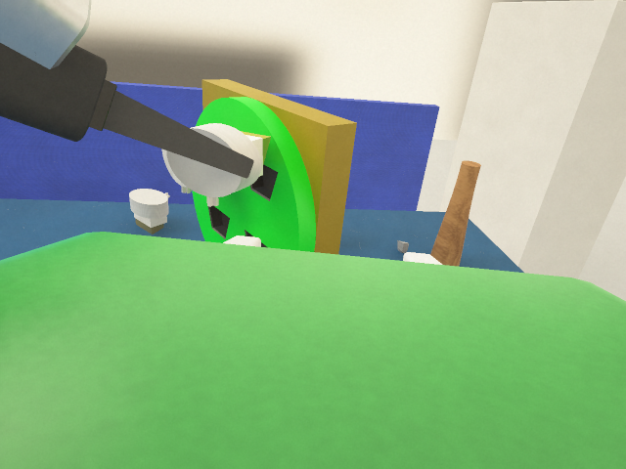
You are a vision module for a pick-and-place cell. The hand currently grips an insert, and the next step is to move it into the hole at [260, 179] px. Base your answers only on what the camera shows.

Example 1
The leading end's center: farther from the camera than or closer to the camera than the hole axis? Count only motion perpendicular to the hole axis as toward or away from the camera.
closer

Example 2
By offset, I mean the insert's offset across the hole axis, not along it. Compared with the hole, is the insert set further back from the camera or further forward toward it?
Further forward

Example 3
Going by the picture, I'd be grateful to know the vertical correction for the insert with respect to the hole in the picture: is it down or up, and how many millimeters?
Down, 21.7 mm

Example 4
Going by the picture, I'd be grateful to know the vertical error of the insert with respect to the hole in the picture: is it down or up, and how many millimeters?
Up, 21.7 mm

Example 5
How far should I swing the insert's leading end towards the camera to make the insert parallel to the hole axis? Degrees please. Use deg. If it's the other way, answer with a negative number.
+18.9

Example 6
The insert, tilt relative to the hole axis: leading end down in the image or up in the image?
up

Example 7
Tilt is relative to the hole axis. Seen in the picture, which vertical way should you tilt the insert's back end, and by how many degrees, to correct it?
Up, 7.4°

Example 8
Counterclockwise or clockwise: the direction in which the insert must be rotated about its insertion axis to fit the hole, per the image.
clockwise

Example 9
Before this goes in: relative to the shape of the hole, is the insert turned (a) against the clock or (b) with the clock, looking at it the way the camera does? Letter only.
a

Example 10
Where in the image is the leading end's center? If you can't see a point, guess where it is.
[249, 148]

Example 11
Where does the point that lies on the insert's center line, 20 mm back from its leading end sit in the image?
[229, 154]

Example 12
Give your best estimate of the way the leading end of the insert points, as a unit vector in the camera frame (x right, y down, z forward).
[0.50, -0.36, 0.78]

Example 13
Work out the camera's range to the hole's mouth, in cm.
29.7 cm

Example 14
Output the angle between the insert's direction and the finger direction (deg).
35.4

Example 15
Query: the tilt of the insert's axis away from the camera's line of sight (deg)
40.7

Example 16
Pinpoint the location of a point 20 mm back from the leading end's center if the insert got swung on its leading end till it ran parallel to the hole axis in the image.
[222, 152]

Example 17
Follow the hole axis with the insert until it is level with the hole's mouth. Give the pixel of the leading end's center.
[260, 147]
